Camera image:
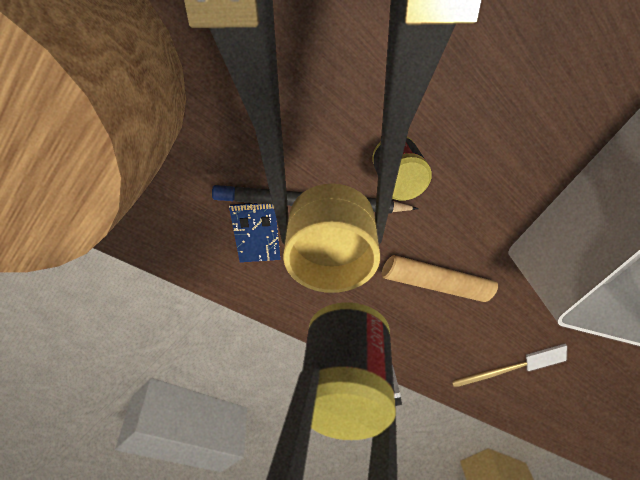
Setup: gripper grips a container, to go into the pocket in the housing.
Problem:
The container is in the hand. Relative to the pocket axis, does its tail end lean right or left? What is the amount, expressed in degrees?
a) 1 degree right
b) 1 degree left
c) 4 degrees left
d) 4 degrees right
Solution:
c
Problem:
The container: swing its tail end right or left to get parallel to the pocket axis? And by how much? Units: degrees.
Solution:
Right, 4 degrees
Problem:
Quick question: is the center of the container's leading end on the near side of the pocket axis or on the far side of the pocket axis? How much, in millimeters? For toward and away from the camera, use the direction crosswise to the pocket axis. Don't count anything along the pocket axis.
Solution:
Far side, 16.6 mm
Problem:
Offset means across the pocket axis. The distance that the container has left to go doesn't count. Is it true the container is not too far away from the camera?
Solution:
No
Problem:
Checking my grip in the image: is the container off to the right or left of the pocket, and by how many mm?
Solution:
Right, 5.5 mm
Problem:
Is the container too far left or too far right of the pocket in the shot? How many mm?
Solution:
Right, 5.5 mm
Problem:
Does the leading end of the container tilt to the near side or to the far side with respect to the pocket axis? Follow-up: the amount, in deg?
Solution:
Far side, 4 degrees
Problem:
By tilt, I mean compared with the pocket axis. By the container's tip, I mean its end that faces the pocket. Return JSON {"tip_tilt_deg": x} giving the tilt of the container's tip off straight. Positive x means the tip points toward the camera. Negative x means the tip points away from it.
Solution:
{"tip_tilt_deg": -4}
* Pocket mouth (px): (331, 260)
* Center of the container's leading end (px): (349, 326)
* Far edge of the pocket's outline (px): (332, 289)
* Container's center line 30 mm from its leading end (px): (345, 410)
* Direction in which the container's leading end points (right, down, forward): [0.09, -0.57, 0.82]
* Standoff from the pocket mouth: 15.3 mm
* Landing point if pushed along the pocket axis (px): (347, 292)
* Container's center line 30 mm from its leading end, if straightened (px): (353, 414)
